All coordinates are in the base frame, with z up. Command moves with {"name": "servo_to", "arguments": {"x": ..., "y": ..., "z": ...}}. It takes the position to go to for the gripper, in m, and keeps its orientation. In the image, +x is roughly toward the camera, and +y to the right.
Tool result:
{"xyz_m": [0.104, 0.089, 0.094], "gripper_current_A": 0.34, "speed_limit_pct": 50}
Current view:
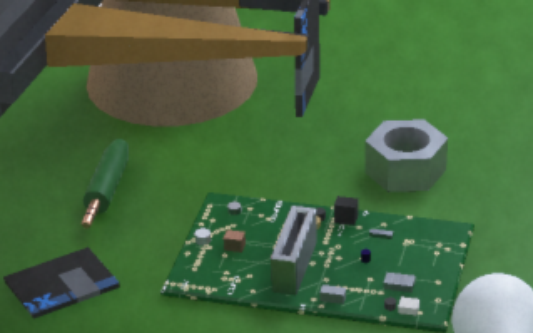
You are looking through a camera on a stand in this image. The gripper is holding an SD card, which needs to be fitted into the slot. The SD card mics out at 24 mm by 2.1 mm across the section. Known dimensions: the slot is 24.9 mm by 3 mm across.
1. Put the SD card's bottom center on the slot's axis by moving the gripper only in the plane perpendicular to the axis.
{"name": "servo_to", "arguments": {"x": 0.098, "y": 0.084, "z": 0.094}}
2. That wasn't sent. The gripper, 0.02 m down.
{"name": "servo_to", "arguments": {"x": 0.104, "y": 0.089, "z": 0.074}}
